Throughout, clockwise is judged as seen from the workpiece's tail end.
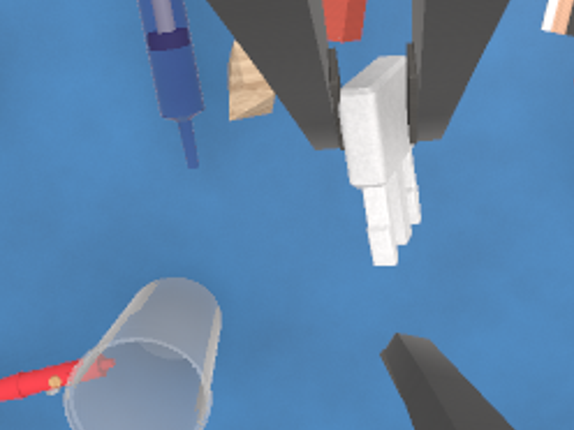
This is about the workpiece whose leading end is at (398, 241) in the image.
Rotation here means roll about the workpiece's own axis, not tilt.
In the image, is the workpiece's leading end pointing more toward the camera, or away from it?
away

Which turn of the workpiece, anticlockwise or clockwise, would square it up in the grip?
anticlockwise
